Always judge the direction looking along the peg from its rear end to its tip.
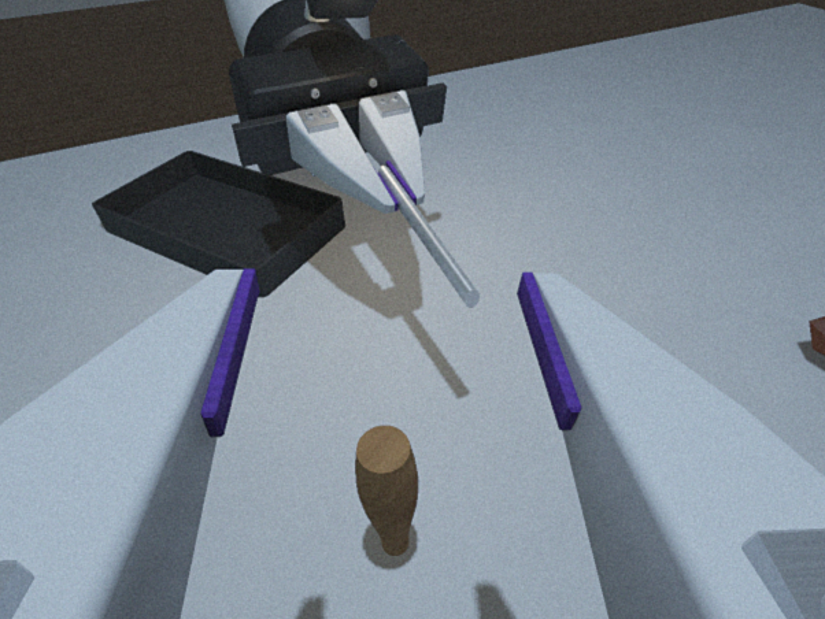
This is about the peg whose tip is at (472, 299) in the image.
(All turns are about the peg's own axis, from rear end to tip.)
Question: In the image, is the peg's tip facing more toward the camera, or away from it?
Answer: Toward
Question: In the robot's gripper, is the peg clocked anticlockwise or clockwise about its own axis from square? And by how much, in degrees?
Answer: Clockwise, 16.4°
